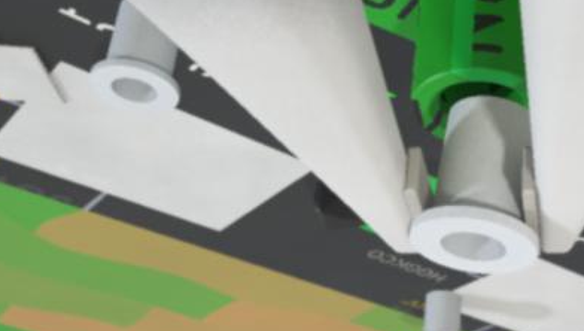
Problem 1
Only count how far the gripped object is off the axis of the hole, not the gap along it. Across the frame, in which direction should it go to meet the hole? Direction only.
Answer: left
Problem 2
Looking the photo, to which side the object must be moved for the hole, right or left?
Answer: Left
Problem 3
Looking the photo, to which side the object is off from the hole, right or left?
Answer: Right
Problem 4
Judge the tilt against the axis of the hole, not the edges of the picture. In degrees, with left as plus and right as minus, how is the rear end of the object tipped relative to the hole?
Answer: +6°
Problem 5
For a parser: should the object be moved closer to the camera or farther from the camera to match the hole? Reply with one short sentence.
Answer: It should be moved farther from the camera.
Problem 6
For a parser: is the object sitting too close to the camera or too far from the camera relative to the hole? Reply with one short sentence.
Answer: It is too close to the camera.
